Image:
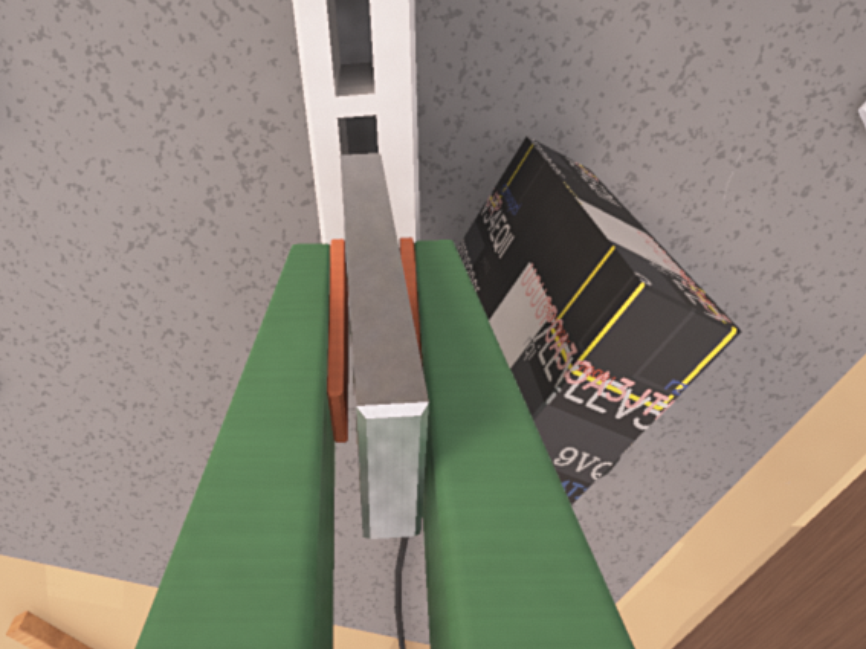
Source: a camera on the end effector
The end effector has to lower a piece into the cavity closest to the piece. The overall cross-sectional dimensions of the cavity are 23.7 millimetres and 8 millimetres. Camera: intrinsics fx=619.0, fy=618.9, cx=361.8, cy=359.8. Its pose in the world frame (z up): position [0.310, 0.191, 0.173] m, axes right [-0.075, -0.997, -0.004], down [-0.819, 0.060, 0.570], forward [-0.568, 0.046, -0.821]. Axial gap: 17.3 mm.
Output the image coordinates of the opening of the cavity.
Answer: (361, 174)
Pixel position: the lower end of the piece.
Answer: (362, 211)
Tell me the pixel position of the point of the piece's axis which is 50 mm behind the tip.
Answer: (382, 392)
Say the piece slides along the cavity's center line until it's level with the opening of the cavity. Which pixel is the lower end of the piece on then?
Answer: (362, 180)
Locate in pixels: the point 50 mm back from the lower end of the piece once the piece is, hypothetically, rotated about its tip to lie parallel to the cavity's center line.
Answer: (360, 361)
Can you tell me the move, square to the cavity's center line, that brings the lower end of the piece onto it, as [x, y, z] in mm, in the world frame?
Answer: [1.4, 0.1, 0.0]
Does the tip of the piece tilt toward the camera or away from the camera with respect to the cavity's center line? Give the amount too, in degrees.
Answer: Toward, 6°
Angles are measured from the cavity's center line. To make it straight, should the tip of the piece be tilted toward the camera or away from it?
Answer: The tip should be tilted 6° away from the camera.
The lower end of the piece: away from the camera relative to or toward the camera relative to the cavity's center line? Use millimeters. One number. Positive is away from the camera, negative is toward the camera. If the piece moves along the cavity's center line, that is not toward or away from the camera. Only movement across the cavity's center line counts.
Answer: 1.4
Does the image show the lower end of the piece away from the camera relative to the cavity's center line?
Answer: Yes
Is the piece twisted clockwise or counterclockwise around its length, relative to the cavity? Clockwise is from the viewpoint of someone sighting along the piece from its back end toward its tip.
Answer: Clockwise
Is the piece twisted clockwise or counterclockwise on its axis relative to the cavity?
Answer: Clockwise
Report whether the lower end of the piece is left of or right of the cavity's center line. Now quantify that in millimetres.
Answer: Right, 0.2 mm
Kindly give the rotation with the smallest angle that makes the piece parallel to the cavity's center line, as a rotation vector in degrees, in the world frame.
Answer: [-3, 6, 0]
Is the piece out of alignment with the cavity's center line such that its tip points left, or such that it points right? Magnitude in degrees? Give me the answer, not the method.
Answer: Left, 3°
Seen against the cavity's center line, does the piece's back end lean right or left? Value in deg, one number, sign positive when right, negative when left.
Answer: 3
